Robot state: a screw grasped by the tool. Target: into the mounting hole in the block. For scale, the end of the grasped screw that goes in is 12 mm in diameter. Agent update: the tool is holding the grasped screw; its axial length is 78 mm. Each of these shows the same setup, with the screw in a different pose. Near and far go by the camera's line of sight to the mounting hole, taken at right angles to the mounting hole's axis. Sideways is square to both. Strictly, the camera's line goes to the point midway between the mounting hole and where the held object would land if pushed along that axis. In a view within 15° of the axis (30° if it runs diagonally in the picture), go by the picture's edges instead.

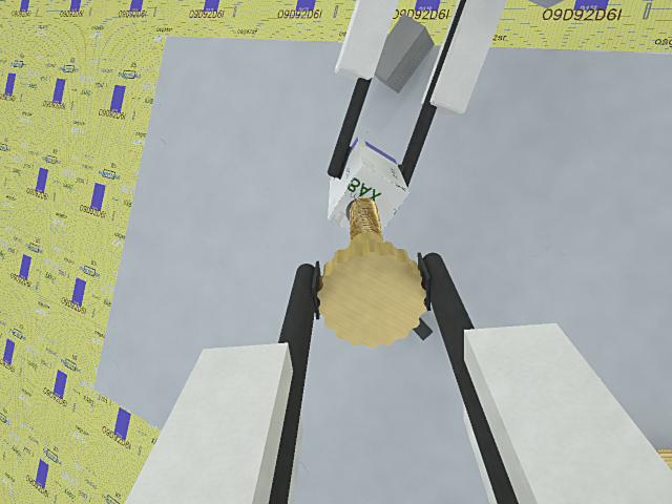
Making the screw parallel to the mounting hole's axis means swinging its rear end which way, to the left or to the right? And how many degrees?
right, 1°
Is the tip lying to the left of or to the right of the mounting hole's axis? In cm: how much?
right, 0.2 cm
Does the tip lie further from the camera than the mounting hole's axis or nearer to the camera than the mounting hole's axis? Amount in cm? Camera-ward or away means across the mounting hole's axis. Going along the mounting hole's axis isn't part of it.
nearer, 0.3 cm

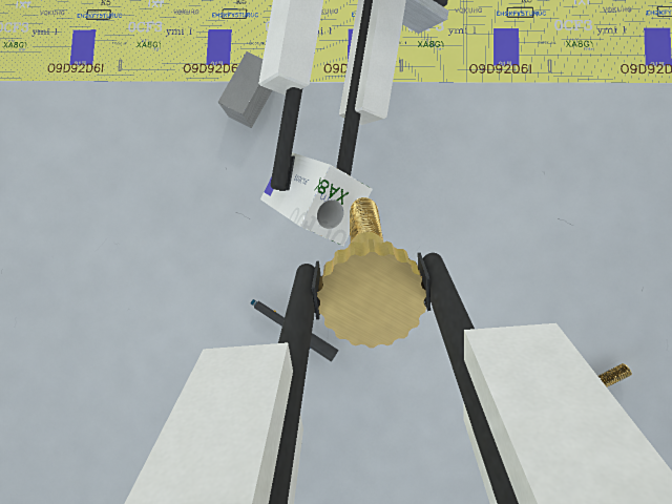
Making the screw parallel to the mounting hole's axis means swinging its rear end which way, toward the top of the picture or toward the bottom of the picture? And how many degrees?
up, 17°
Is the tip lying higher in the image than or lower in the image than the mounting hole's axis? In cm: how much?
higher, 0.8 cm
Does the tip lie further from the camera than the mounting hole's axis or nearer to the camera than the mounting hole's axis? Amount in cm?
further, 0.9 cm
